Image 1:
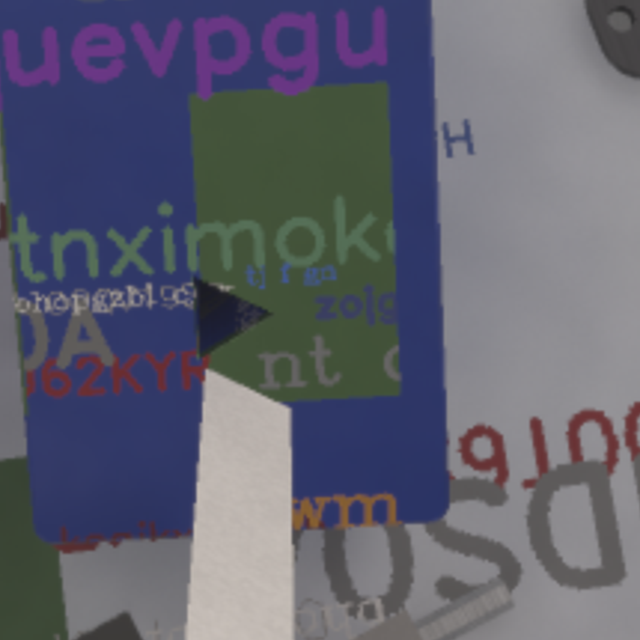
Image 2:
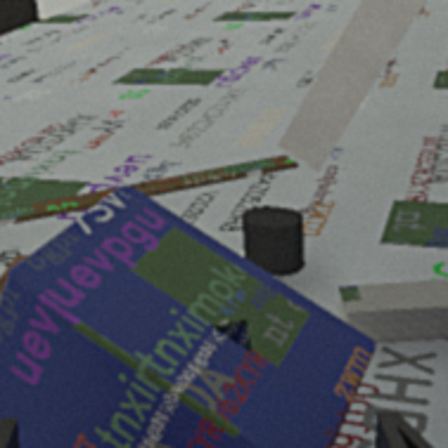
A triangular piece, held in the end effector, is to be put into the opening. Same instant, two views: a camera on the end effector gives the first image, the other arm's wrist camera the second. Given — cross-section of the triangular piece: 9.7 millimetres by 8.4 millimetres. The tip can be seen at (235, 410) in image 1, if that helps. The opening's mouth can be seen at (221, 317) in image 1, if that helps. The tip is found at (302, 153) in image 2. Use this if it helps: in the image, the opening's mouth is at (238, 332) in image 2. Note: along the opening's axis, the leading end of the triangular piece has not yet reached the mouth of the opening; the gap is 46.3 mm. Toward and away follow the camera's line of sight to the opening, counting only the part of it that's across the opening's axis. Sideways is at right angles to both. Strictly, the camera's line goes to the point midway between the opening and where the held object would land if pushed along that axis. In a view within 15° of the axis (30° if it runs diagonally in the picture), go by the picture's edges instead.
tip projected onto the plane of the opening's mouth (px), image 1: (231, 262)
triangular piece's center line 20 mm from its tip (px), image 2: (350, 73)
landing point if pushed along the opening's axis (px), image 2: (214, 312)
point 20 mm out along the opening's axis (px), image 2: (274, 269)

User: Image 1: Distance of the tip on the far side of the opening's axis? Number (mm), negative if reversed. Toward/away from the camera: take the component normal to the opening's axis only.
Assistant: -7.1
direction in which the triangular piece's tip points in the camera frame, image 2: [-0.39, 0.75, 0.54]
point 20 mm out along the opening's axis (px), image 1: (222, 378)

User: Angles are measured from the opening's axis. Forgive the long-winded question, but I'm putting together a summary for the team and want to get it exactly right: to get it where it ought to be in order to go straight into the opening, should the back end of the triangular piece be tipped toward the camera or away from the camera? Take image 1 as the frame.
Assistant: Toward
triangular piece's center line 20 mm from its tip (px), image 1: (231, 502)

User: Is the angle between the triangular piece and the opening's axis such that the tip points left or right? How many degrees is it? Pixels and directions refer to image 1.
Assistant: right, 2 degrees

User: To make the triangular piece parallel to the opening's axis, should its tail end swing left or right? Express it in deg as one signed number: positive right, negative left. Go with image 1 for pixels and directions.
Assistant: 2

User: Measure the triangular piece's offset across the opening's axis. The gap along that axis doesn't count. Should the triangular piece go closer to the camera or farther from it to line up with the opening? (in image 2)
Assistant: Closer

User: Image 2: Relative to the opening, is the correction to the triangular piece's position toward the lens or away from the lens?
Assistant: Toward the lens

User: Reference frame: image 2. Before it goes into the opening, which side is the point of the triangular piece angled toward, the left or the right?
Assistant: It's angled toward the left.

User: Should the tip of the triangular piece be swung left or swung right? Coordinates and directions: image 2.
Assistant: It should be swung right.
